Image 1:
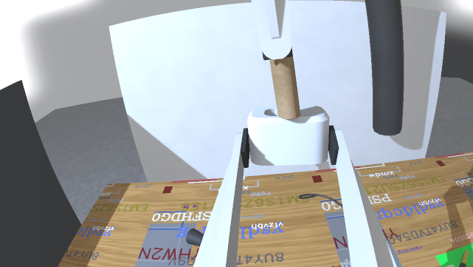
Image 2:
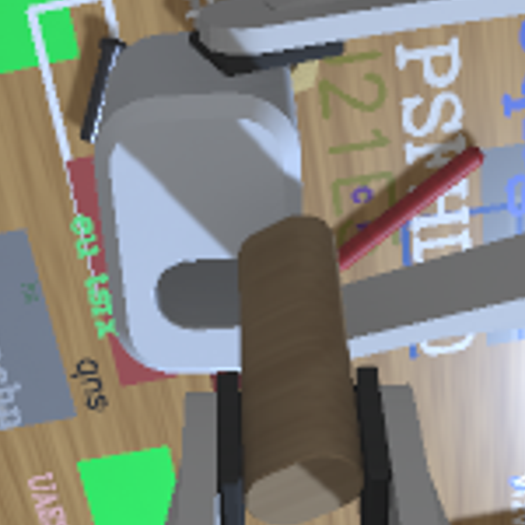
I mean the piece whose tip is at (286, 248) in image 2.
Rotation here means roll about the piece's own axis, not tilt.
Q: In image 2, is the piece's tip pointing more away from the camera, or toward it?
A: Away
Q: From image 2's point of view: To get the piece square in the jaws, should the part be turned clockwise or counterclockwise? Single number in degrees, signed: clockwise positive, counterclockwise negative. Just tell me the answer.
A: 28
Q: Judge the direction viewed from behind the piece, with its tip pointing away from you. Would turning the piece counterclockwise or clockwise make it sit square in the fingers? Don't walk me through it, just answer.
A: Clockwise
